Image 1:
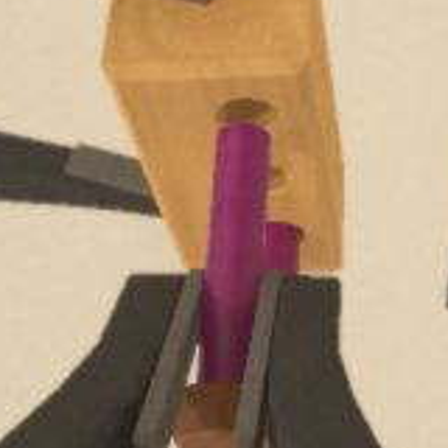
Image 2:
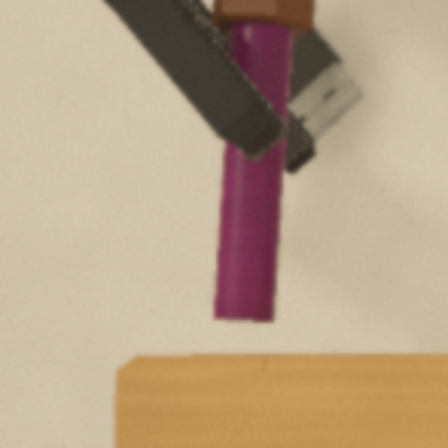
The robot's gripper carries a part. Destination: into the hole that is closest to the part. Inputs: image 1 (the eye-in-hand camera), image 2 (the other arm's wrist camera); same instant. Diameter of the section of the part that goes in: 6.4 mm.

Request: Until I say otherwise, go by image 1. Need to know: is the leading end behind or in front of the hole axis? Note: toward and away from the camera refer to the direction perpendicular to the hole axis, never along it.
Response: In front
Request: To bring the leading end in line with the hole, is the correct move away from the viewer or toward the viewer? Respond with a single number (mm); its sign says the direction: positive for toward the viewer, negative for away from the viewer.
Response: -1
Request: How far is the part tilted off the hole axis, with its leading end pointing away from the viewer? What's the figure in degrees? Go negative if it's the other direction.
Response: -3
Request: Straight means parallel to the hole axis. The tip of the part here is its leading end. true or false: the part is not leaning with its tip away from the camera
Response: true
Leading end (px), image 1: (243, 136)
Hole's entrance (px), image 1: (248, 116)
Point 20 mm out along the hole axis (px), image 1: (237, 266)
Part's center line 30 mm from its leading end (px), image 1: (226, 384)
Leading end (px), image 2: (243, 321)
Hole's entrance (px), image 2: (253, 354)
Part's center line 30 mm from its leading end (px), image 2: (261, 39)
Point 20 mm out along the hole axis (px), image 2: (255, 165)
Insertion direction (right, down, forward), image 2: [0.00, 1.00, -0.04]
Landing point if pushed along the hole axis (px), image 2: (243, 354)
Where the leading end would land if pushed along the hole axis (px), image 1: (245, 112)
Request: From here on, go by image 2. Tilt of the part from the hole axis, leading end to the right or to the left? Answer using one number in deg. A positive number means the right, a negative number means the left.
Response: -3
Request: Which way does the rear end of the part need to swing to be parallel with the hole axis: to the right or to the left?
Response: Left
